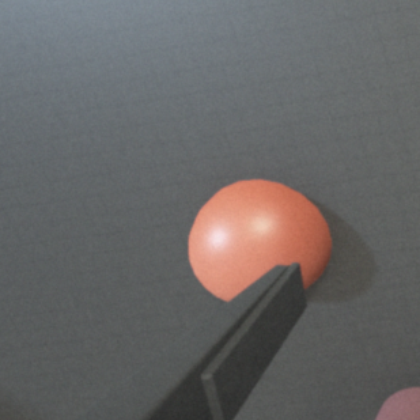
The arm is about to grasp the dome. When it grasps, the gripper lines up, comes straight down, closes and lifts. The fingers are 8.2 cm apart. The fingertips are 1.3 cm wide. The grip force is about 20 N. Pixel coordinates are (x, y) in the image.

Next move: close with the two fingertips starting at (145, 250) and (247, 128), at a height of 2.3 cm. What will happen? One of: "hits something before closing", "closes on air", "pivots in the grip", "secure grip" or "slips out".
closes on air
